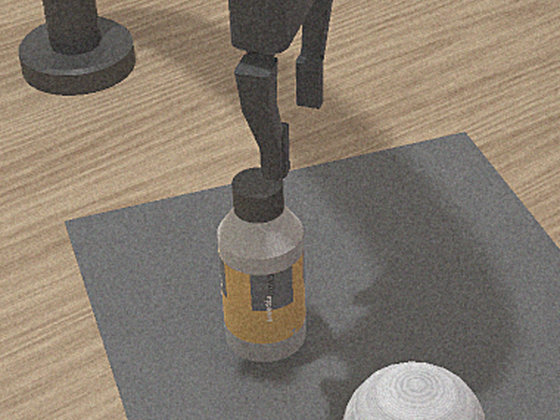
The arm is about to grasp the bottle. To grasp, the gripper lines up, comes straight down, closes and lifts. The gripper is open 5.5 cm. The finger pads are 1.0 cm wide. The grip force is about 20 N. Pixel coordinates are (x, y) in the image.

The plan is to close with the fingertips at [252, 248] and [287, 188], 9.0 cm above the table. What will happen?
It's held firmly, and lifts cleanly.
